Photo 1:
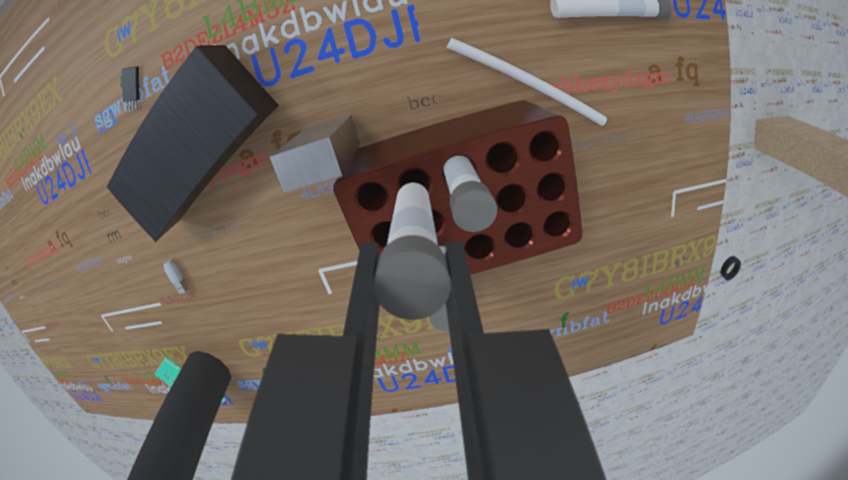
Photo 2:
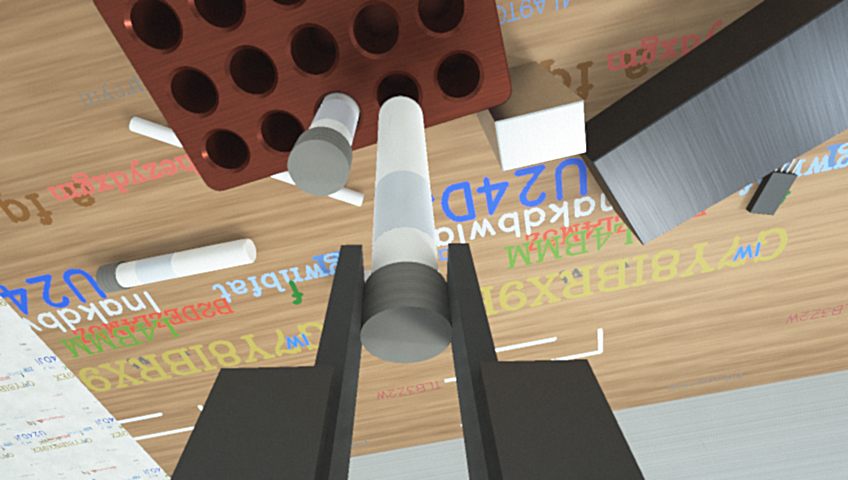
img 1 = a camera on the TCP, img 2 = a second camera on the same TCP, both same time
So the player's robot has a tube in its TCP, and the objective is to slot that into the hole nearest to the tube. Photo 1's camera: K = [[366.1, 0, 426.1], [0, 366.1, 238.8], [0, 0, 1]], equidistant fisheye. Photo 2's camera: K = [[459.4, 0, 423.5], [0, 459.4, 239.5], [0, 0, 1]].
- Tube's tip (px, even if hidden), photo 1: (413, 198)
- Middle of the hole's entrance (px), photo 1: (414, 184)
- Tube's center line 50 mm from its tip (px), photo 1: (412, 233)
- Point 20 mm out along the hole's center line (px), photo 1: (415, 199)
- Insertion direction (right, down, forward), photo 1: [-0.04, -0.47, 0.88]
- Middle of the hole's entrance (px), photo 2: (397, 96)
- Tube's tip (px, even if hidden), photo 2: (400, 116)
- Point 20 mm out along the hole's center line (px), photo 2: (397, 113)
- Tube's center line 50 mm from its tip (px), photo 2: (403, 209)
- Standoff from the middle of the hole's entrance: 20.1 mm
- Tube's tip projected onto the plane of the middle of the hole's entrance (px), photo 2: (400, 99)
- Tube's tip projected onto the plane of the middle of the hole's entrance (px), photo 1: (412, 183)
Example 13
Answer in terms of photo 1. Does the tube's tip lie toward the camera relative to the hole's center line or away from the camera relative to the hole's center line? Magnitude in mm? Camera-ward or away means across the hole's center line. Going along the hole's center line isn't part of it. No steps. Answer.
Toward, 0.9 mm
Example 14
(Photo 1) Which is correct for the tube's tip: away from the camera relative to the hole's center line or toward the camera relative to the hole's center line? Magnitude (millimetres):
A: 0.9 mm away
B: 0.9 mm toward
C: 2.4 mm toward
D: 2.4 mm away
B
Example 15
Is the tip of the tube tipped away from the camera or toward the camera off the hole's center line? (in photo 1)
Away
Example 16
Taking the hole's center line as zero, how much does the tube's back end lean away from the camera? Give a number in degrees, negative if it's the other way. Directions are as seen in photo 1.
-9.1
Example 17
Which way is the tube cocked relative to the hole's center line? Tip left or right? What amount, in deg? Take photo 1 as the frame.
Right, 0.3 deg
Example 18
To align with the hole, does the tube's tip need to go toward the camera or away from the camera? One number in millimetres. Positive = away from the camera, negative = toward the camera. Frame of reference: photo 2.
-0.9
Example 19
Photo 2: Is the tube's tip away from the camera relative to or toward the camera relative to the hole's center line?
Away
